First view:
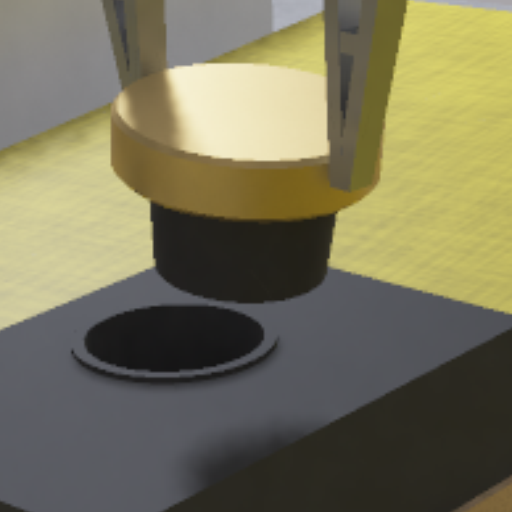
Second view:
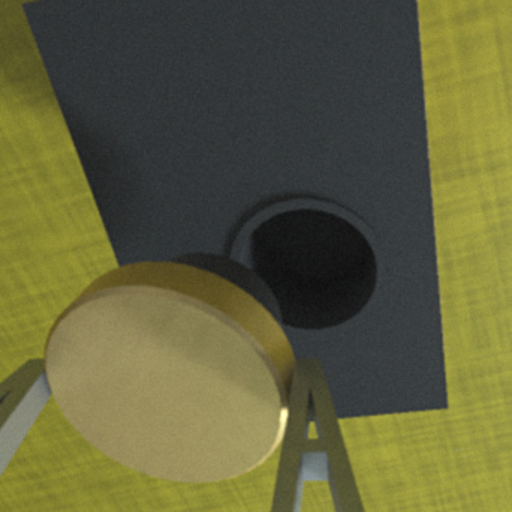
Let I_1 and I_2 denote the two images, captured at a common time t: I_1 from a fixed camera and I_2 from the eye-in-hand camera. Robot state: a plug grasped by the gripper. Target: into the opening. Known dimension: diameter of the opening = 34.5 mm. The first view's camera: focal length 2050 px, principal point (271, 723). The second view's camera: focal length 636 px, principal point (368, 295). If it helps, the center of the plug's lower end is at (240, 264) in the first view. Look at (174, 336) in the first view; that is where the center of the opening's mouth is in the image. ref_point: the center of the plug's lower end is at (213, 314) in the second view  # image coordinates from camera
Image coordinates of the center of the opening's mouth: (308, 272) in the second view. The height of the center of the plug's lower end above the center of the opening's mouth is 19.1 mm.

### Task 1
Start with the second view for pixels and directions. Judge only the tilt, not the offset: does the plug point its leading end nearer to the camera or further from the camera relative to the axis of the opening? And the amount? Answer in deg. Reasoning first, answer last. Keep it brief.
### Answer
Leading end at (213, 314)
20 mm back along its center line: (180, 368)
If it were straight, that would be at (192, 368)
The difference has a component of 3.3 px further from the camera
At about 3.92 px/mm, that's 3.3 / 3.92 = 0.8 mm
Its rear end leans asin(0.8 / 20) = 2° that way, so its leading end points nearer to the camera
Answer: nearer, 2°
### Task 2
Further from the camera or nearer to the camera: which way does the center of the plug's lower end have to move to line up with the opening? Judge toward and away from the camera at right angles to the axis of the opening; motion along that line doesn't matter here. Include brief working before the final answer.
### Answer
The second view: leading end at (213, 314), opening at (308, 272)
The first view: leading end at (240, 264), opening at (174, 336)
Let g be the gap along the axis, d the offset away from the second view's camera, and s the offset to the right in the second view
s ≈ -19.0 mm
In the second view it looks 12.7 mm out along the axis: 0.49 g + 0.86 d + 0.1 s = 12.7
In the first view it looks 12.1 mm out along the axis: 0.93 g + 0.13 d + 0.34 s = 12.1
Solving: g = 19.1 mm, d = 6.1 mm
Answer: nearer
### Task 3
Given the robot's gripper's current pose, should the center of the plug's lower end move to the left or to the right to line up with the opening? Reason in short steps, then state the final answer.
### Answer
Leading end at (213, 314), opening at (308, 272)
Gap along the axis ≈ 19.1 mm
Pushed straight in, it lands at (229, 272)
Its miss has a component of 76.7 px to the left
Scale that way ≈ 4.03 px/mm
Offset = 76.7 / 4.03 = 19.0 mm
Answer: right
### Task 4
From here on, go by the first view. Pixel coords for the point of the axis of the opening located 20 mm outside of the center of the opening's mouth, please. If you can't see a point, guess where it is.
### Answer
(168, 234)
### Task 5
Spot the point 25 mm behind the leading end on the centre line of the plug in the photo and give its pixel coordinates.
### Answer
(247, 129)
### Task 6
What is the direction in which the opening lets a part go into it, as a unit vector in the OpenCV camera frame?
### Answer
[0.03, 0.85, 0.53]
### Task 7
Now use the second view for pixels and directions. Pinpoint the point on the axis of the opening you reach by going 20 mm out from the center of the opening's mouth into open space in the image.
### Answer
(301, 316)
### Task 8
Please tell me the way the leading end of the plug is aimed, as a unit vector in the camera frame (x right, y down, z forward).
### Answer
[0.12, -0.52, 0.85]
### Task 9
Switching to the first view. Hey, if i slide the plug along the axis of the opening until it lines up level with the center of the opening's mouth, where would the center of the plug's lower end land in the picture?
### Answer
(244, 364)
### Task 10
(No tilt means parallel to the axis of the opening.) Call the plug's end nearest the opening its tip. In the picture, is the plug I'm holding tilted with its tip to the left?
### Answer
Yes
